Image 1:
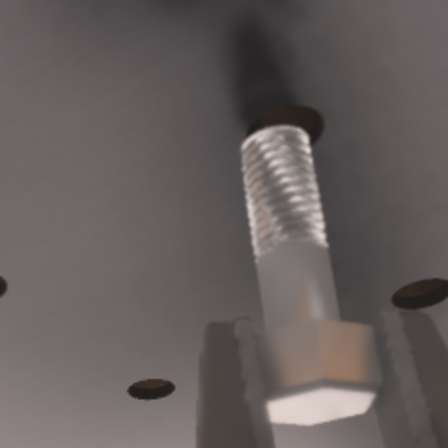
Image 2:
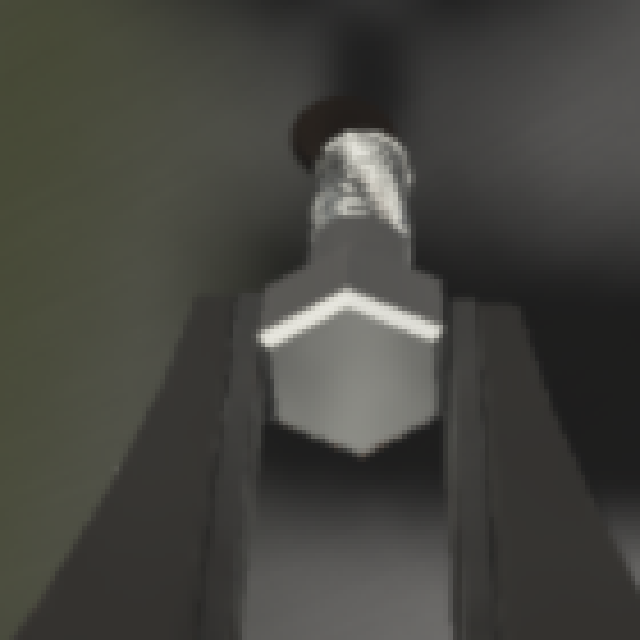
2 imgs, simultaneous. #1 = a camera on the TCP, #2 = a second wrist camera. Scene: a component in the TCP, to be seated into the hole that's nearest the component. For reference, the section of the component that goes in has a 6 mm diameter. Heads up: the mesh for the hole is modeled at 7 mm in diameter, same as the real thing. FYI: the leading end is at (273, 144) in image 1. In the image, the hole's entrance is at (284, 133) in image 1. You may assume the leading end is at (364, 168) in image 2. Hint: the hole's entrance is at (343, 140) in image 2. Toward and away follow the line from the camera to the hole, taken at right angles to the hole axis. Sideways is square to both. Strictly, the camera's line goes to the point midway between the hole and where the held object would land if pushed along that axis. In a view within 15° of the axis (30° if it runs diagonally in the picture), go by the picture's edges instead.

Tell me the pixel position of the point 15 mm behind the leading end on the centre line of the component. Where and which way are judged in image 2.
(358, 284)
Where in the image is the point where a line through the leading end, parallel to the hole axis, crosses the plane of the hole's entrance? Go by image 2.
(364, 152)
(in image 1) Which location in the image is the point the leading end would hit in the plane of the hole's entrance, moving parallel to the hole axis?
(270, 127)
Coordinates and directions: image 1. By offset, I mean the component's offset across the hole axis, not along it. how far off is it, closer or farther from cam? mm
closer, 1.3 mm
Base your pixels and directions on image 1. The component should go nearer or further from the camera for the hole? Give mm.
Further, 1.3 mm.
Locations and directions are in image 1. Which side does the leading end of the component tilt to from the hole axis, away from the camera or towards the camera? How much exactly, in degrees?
Towards, 6 degrees
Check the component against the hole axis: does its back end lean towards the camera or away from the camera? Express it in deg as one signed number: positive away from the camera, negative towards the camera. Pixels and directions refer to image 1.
6
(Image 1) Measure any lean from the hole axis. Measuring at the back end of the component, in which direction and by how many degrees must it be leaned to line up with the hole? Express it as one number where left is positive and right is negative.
-2°
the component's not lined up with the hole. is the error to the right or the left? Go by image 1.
to the left
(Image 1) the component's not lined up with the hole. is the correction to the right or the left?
to the right
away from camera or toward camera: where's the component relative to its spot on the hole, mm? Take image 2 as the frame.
away from camera, 0.9 mm
